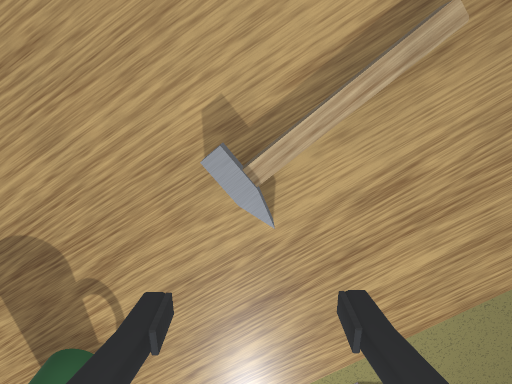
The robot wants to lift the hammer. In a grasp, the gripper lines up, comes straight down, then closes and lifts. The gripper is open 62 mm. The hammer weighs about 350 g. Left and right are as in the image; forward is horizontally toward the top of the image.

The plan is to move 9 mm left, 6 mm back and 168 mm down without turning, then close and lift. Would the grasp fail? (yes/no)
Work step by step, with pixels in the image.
Open fingertips: (212, 190) and (278, 189)
Their height above the table: 11 mm
Way in: clear.
The fingers overlap it by 12 mm from their tips.
Width at the pads: 33 mm
Once gripped, the pads press on it about 10° from head-on.
Weight: about 350 g
Center of mass: (251, 171), 19 mm horizontally from the middle of where it's gripped
The pads can hold that.
Answer: no
